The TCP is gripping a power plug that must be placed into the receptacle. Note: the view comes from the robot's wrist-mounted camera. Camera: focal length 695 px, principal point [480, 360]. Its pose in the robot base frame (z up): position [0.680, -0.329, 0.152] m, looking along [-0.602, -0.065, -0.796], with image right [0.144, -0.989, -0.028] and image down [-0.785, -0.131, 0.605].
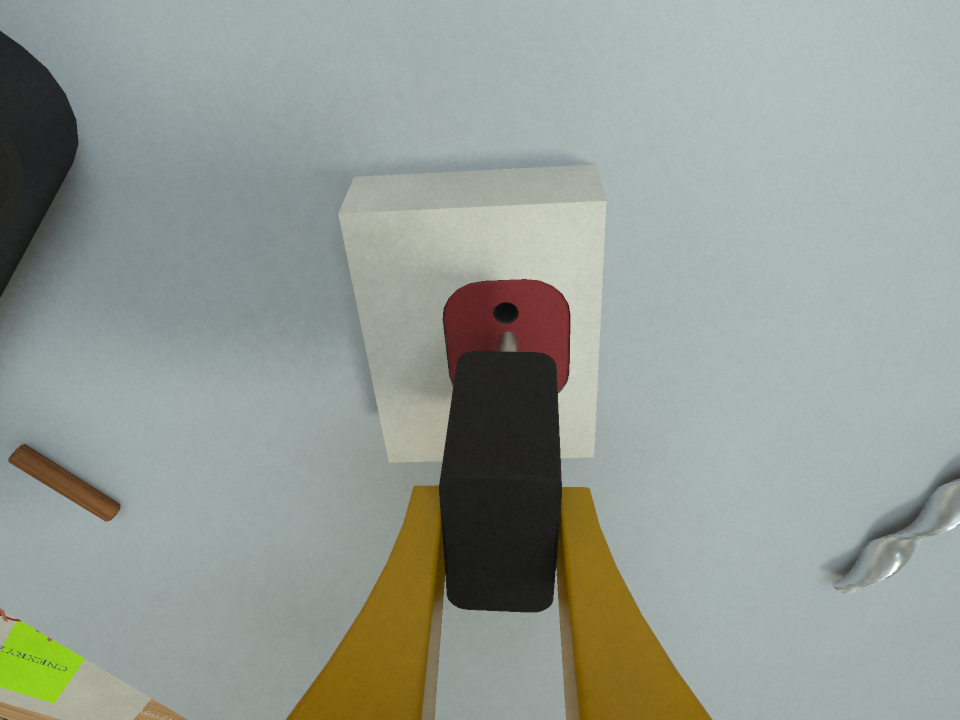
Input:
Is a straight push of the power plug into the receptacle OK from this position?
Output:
Not yet. Turn the power plug 2.8° counterclockwise, as seen from its rear end. Then slide it straight in.
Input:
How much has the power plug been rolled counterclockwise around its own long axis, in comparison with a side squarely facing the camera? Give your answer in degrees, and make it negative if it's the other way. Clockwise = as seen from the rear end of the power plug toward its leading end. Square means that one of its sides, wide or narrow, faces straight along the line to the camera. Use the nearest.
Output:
1.5
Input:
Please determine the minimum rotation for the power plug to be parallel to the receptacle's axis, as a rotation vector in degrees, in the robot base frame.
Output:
[2, 0, 0]
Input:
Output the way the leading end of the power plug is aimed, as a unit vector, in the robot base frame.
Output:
[0.01, -0.03, -1.00]
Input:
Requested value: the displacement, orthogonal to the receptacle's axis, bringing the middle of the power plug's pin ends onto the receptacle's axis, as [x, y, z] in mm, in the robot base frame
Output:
[0.3, 0.1, 0.0]
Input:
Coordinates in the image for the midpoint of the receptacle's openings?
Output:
[507, 346]
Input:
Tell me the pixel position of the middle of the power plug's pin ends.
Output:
[507, 373]
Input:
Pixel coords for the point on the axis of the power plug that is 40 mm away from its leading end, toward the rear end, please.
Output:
[501, 511]
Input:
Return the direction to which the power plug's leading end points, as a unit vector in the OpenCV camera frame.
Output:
[0.06, -0.61, 0.79]
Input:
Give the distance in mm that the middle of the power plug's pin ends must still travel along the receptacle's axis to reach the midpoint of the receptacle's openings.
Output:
9.6 mm
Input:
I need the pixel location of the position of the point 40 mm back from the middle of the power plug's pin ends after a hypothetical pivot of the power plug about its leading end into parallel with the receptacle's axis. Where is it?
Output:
[508, 511]
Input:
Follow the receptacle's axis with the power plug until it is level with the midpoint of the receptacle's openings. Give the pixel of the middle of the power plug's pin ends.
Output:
[507, 347]
